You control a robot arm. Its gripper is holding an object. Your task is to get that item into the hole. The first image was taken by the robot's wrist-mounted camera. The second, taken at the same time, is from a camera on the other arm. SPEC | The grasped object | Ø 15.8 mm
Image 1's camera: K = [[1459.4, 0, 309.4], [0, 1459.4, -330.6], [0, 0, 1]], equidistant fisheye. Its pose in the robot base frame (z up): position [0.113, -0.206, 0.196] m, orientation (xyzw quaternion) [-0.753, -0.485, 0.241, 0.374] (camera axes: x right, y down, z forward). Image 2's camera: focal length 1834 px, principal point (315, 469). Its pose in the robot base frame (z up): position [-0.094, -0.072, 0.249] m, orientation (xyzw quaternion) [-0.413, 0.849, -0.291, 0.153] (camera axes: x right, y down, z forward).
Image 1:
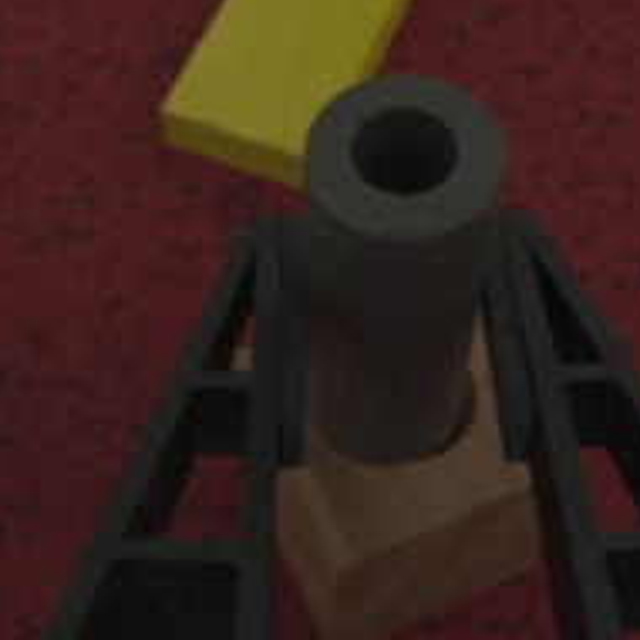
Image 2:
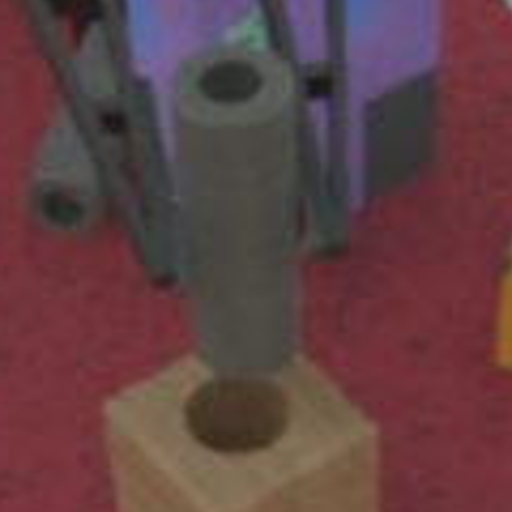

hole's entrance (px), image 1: (405, 397)
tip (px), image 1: (383, 398)
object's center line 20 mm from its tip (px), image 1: (391, 312)
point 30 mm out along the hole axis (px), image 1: (421, 270)
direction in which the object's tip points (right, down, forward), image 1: [0.01, 0.80, 0.60]
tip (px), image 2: (246, 339)
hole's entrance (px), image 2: (237, 412)
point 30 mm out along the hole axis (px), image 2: (225, 270)
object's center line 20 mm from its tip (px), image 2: (240, 240)
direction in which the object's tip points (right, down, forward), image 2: [0.01, 0.62, 0.78]
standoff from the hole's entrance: 10.4 mm
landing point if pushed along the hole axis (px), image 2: (250, 386)
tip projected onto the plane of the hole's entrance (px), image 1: (380, 435)
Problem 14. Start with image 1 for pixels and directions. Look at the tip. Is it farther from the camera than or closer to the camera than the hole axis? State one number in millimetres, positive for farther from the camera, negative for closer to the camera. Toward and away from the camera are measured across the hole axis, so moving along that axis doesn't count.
-5.1
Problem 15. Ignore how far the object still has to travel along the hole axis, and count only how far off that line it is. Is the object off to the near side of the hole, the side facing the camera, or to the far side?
near
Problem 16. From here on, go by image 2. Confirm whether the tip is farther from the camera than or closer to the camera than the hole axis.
farther
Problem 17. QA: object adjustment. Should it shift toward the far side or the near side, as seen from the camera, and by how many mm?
Near side, 5.1 mm
